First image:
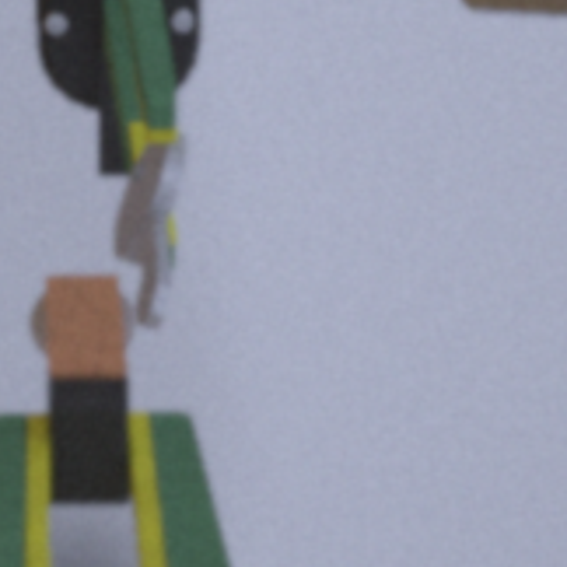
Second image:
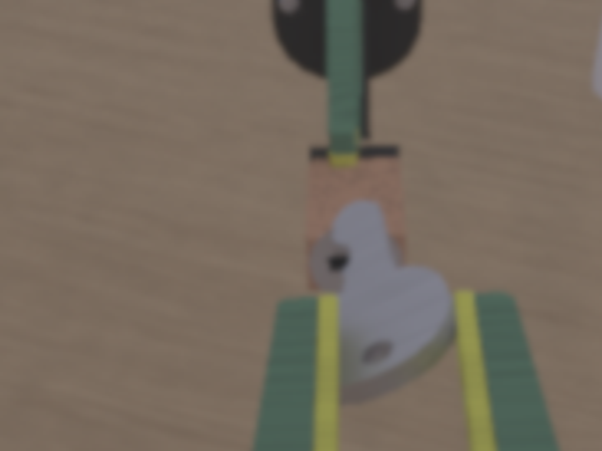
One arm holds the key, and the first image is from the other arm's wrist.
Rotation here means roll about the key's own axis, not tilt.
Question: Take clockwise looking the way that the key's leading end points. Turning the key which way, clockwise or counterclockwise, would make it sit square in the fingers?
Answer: Clockwise
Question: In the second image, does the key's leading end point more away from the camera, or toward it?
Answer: Away
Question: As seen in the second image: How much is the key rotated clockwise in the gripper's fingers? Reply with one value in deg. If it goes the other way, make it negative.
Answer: -23
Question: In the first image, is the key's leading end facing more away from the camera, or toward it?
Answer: Toward
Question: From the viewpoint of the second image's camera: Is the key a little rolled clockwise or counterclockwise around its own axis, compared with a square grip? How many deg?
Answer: 23° counterclockwise
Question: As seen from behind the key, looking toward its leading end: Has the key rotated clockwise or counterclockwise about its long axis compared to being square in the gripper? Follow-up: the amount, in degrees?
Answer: 23° counterclockwise
